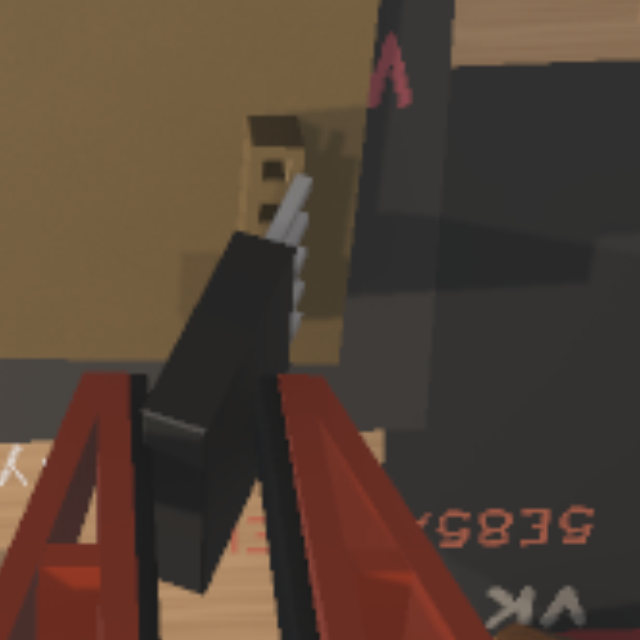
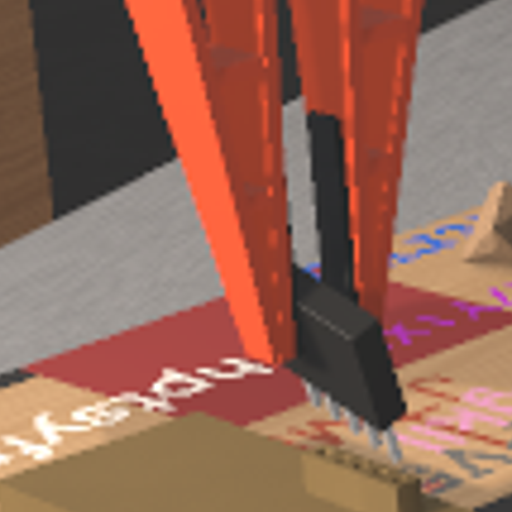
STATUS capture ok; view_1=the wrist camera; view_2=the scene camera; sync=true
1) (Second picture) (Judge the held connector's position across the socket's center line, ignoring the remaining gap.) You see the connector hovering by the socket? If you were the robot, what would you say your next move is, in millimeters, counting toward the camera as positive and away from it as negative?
+4.2 mm

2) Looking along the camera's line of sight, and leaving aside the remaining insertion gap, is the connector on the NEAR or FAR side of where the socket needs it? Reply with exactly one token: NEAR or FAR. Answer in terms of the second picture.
FAR

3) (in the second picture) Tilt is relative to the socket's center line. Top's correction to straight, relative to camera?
28° away from the camera.

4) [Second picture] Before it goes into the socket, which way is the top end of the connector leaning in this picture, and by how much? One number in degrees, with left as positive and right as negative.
9°
